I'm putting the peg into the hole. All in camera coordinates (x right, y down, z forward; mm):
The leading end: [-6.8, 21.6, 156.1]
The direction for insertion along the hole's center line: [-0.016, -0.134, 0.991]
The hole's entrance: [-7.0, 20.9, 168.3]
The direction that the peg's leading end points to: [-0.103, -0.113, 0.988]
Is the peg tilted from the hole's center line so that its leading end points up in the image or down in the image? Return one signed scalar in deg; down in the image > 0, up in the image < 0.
+1
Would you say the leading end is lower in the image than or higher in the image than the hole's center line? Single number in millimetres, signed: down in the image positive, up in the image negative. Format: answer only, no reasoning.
-1.0
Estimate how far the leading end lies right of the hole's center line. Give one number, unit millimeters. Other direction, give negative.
0.0
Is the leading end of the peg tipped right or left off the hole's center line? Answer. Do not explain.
Left
